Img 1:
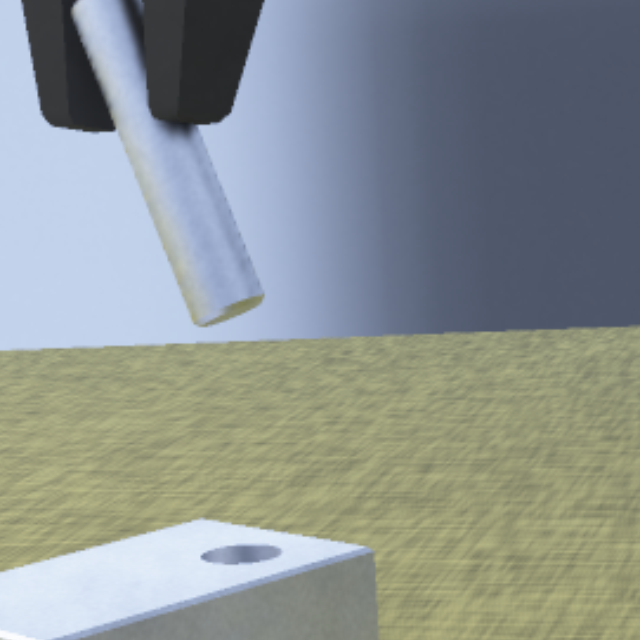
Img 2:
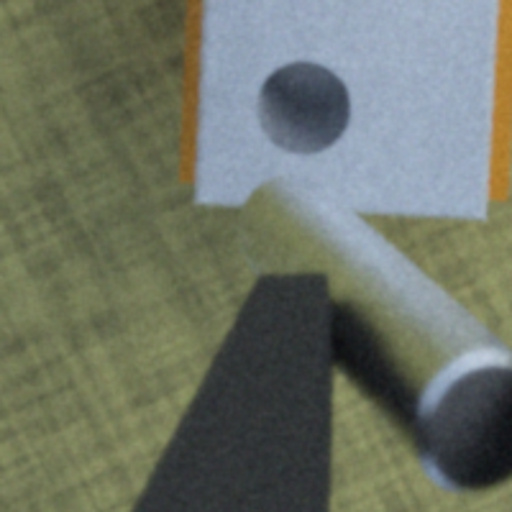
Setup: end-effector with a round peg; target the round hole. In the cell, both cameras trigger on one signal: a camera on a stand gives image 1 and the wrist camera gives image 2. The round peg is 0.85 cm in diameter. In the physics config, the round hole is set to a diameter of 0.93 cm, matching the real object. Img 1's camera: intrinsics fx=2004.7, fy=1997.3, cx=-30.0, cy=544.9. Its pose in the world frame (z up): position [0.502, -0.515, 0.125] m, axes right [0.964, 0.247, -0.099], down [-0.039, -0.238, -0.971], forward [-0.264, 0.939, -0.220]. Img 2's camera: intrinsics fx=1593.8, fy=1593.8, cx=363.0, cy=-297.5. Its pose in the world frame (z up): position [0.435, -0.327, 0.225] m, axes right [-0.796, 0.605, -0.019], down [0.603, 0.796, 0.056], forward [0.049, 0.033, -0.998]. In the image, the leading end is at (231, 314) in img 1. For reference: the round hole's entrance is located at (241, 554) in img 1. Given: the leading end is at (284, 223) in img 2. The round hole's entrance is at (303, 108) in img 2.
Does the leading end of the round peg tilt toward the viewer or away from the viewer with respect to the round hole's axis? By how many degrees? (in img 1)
Toward, 13.3°

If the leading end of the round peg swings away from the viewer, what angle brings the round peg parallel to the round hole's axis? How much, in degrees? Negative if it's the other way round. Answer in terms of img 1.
13.3

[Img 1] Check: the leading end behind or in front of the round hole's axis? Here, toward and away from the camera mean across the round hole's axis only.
Behind

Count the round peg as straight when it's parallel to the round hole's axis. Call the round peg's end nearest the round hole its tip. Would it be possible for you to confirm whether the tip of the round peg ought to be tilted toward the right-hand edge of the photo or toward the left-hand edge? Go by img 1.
It ought to be tilted toward the left-hand edge.

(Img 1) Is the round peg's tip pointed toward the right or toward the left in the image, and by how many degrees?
Toward the right, 17.2°

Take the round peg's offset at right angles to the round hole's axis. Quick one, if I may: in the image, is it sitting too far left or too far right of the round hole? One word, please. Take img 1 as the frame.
right

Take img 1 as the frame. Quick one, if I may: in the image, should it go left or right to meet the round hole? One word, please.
left
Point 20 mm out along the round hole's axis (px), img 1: (229, 380)
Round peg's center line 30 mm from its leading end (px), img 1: (132, 67)
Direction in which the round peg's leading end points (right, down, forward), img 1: [0.36, 0.93, -0.05]
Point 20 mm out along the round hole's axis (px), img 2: (290, 180)
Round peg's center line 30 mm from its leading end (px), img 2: (426, 367)
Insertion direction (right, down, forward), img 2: [0.02, -0.06, 1.00]
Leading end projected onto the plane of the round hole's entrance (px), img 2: (303, 117)
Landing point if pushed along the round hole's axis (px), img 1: (247, 552)
